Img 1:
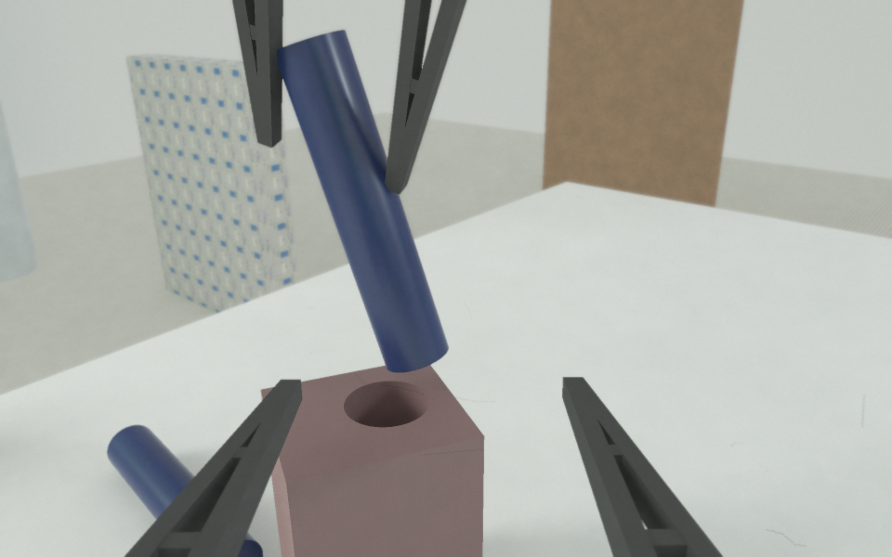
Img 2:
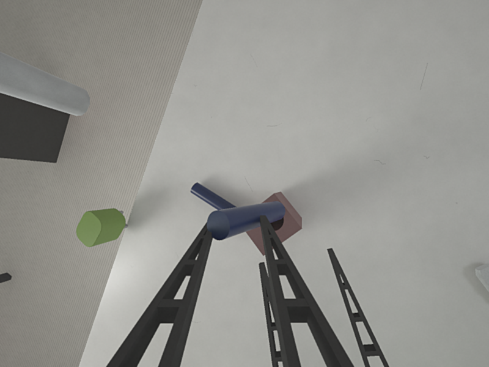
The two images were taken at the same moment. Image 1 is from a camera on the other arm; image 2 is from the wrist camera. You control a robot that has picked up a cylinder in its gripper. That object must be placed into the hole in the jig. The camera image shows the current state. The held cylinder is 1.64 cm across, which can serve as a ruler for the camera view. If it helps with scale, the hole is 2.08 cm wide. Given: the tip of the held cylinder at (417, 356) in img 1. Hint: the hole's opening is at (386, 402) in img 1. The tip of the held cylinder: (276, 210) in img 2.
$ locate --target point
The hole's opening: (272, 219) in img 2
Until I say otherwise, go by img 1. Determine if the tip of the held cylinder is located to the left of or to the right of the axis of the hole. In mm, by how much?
8 mm right

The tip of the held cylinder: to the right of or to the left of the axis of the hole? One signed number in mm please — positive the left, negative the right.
-8

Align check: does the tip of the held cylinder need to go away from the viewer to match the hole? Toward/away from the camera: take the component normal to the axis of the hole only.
No

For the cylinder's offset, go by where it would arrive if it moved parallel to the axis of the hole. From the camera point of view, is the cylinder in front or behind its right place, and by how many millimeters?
Behind, 7 mm

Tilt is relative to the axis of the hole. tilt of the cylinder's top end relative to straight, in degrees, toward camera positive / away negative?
-6°

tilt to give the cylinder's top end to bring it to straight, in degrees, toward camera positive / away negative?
+6°

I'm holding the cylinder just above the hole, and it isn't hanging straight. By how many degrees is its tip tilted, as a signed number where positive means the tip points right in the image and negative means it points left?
16°

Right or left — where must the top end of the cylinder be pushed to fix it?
It must be pushed to the right.
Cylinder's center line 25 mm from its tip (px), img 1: (385, 263)
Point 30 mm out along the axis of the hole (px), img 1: (381, 289)
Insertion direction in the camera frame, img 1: [0.01, 0.93, 0.38]
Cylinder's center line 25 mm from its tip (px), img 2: (262, 213)
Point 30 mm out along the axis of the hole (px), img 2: (266, 226)
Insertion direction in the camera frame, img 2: [0.28, 0.00, 0.96]
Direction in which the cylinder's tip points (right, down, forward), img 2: [0.55, -0.01, 0.83]
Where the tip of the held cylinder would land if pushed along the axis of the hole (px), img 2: (277, 209)
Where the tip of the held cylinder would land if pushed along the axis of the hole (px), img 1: (418, 386)

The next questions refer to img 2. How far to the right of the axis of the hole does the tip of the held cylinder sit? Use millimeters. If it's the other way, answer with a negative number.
5

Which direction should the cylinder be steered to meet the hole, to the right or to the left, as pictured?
It should be steered to the left.
